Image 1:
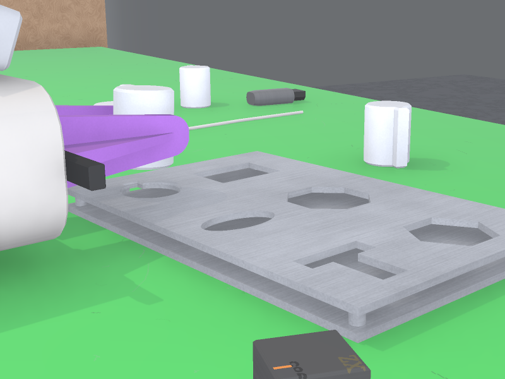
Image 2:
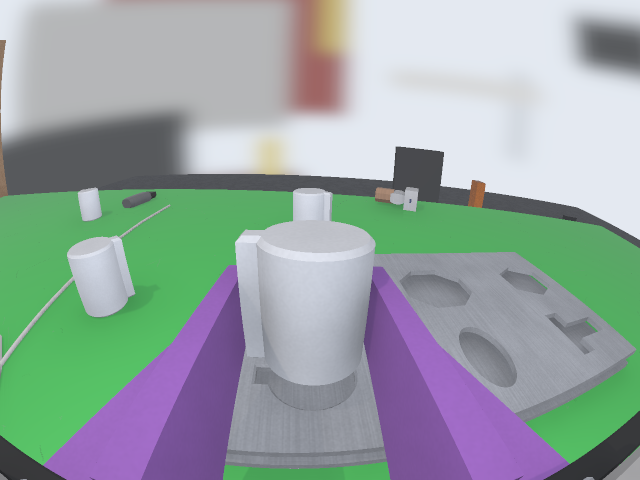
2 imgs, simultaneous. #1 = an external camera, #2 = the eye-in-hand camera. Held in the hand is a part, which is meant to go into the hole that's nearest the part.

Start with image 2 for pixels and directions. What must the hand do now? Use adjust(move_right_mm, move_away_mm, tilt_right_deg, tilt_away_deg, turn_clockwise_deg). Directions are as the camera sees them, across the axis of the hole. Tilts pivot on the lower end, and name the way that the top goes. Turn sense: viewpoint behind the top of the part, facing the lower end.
adjust(-0.1, 3.0, 0, -3, -1)
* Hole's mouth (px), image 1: [151, 189]
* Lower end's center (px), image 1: [143, 164]
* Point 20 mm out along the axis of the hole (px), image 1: [148, 146]
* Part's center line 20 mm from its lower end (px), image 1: [143, 119]
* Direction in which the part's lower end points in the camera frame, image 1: [-0.04, 0.97, 0.22]
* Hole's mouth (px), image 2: [312, 374]
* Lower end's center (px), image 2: [312, 353]
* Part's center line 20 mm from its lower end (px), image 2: [314, 289]
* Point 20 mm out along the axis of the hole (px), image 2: [313, 324]
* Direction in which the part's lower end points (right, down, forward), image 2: [-0.03, 0.95, 0.31]
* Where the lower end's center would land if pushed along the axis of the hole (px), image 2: [312, 381]
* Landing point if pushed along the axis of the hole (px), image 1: [145, 191]
